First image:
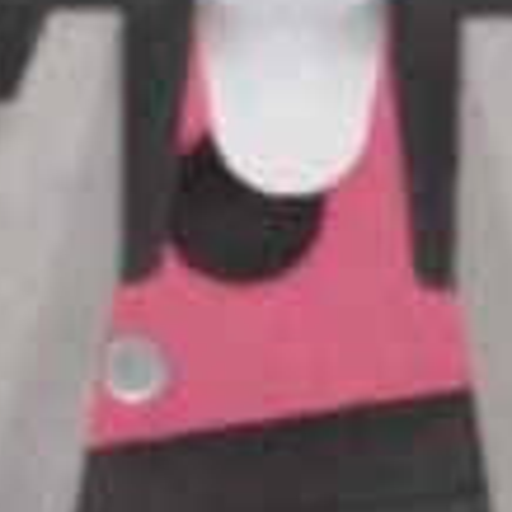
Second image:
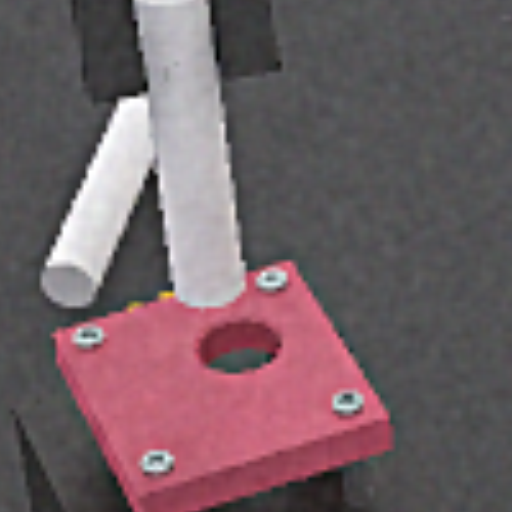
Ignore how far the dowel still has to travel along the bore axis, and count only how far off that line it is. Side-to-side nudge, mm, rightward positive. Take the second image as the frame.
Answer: 3.8 mm
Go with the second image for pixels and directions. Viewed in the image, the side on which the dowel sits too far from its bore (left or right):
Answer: Left
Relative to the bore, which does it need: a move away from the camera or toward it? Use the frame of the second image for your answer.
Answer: away
